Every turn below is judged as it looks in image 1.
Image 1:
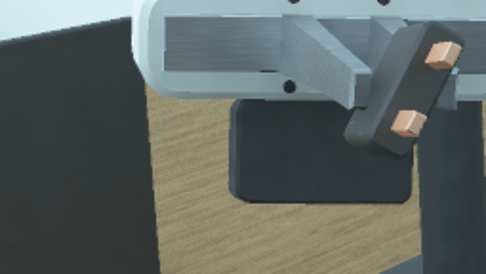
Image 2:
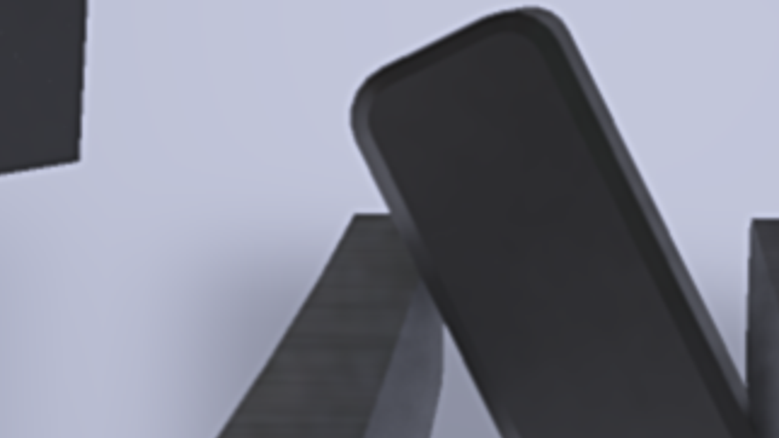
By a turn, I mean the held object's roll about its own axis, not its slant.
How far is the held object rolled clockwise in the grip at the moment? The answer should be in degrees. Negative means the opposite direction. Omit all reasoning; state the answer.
27
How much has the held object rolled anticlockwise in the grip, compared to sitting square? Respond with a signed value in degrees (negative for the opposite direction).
-27
